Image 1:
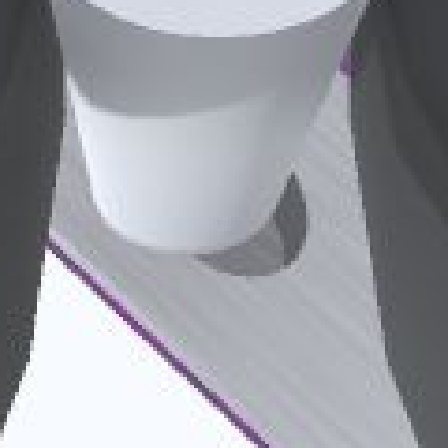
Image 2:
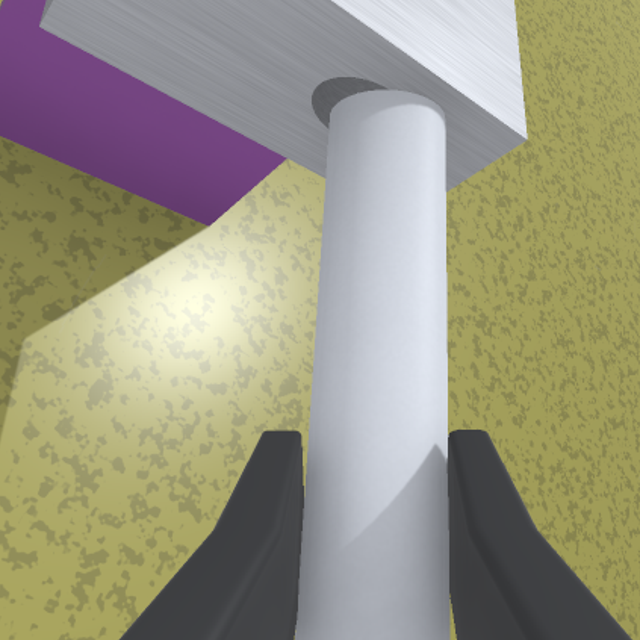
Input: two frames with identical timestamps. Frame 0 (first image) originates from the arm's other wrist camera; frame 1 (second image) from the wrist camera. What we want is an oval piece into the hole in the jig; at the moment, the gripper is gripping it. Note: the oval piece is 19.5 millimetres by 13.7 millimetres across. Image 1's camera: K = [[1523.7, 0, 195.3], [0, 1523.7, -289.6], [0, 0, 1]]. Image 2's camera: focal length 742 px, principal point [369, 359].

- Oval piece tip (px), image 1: [186, 185]
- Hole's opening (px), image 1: [223, 192]
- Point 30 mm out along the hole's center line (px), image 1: [230, 145]
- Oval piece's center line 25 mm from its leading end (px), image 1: [191, 138]
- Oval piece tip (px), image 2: [387, 119]
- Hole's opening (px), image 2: [364, 114]
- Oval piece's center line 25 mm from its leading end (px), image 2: [383, 246]
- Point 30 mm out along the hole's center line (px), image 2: [361, 267]
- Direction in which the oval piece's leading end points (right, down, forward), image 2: [0.03, -0.92, 0.39]
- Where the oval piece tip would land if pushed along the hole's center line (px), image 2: [387, 117]
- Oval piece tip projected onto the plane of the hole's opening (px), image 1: [186, 186]

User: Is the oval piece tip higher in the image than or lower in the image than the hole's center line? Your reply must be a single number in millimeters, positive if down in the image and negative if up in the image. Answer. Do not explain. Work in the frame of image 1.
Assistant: -0.6

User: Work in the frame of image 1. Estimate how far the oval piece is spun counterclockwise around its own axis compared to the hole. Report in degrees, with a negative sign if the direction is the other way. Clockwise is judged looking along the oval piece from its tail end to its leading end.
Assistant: 41

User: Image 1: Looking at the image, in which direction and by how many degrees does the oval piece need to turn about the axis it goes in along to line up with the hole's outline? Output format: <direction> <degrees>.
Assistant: clockwise 41

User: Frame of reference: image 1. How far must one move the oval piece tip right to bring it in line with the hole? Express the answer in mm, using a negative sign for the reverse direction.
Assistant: 3.8

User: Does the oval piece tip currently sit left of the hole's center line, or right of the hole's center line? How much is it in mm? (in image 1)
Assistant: 3.8 mm left

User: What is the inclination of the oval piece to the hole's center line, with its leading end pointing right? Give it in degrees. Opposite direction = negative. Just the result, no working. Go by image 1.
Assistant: -1

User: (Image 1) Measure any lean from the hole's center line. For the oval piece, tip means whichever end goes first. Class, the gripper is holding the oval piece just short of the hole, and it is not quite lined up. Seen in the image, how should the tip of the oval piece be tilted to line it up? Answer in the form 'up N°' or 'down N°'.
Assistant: up 2°
